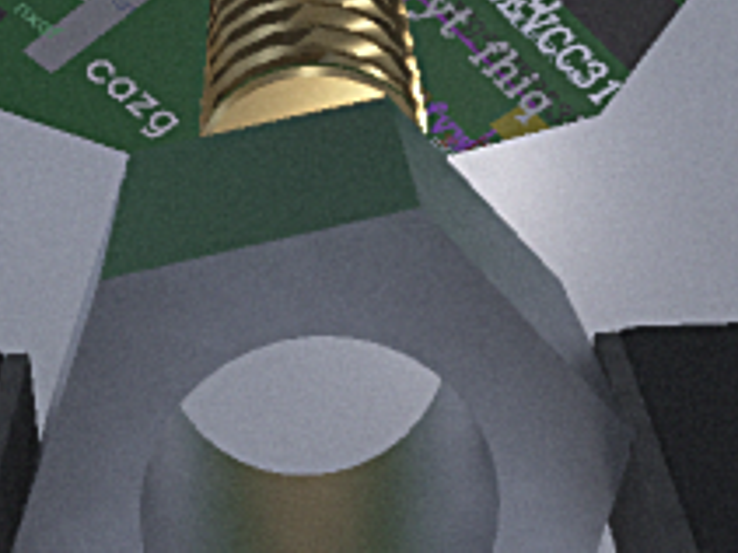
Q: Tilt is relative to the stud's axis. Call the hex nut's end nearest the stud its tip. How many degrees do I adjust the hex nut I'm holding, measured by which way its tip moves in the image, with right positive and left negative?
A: 2°
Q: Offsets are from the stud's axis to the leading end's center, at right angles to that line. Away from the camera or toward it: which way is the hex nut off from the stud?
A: toward
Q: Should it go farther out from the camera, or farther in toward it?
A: Farther out from the camera, 1 mm.
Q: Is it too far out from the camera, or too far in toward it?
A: Too far in toward the camera, 1 mm.
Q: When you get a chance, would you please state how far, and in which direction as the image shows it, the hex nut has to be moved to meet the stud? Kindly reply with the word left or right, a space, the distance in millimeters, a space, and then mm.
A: right 1 mm
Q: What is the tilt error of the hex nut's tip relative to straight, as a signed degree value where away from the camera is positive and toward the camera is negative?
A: +21°
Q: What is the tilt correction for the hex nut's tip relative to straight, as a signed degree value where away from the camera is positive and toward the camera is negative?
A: -21°
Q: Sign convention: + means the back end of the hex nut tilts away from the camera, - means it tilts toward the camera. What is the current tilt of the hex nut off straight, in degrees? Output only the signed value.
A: -21
